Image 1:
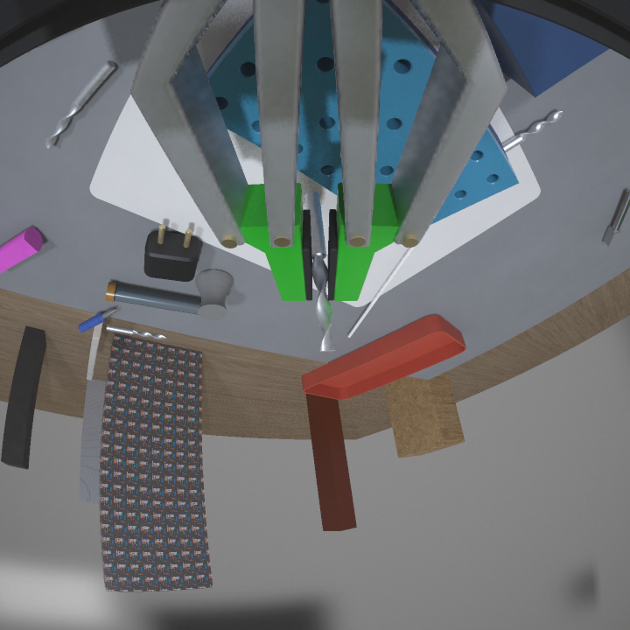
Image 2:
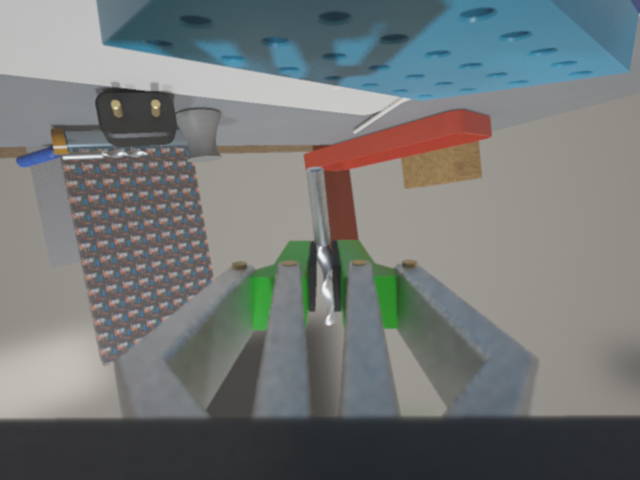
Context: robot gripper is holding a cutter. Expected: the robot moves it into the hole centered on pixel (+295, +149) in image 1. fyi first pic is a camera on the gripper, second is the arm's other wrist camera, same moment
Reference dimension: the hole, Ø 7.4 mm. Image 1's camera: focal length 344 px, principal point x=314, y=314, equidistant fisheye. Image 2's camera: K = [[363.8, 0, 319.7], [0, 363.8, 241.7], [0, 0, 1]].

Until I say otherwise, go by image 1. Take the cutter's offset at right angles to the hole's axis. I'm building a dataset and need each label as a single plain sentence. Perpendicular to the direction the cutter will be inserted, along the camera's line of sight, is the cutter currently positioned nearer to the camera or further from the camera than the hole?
It is positioned nearer to the camera.
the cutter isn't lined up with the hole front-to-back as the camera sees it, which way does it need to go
back, away from the camera
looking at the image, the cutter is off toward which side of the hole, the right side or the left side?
the right side
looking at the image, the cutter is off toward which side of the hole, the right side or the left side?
the right side
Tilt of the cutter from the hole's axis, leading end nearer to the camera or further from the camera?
Nearer
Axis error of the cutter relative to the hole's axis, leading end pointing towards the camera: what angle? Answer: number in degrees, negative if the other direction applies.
8
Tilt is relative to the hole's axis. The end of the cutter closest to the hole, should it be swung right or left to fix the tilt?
It should be swung right.
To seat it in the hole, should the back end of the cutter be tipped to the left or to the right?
left
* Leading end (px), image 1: x=311, y=194
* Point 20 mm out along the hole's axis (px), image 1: x=294, y=176
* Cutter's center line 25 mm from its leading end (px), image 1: x=317, y=244
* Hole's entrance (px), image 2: x=289, y=69
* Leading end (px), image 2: x=314, y=168
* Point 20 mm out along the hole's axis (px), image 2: x=290, y=127
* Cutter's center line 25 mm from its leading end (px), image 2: x=321, y=230
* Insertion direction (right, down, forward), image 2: [-0.01, -0.97, -0.23]
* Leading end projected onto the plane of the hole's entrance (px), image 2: x=312, y=67
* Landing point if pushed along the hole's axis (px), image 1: x=312, y=145
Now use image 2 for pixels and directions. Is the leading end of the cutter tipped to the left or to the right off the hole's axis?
Left
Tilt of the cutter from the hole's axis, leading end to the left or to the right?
Left
